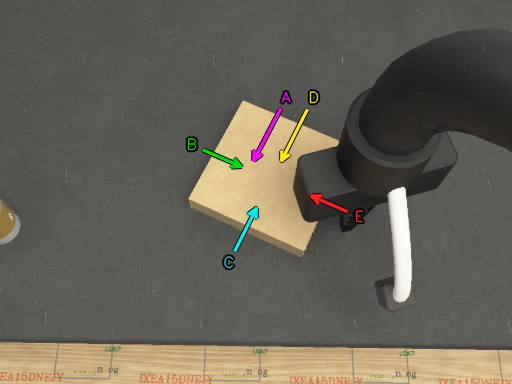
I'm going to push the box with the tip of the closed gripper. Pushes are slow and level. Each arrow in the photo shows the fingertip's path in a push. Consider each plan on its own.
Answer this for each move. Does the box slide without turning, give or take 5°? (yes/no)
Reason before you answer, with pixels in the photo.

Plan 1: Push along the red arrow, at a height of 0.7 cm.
Center of mass: [271, 176]
Path: [346, 211] to [312, 196]
The line of the push goes through the center of mass.
That leaves almost no lever to turn it.
Answer: yes

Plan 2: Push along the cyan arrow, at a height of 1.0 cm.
Center of mass: [271, 176]
Path: [235, 250] to [256, 208]
Looking along the push, its line passes 0.1 cm right of the center of mass.
That leaves almost no lever to turn it.
Answer: yes

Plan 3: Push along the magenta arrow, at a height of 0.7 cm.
Center of mass: [271, 176]
Path: [280, 109] to [253, 159]
Looking along the push, its line passes 2.7 cm right of the center of mass.
Pushing on the right turns it counterclockwise.
Answer: no
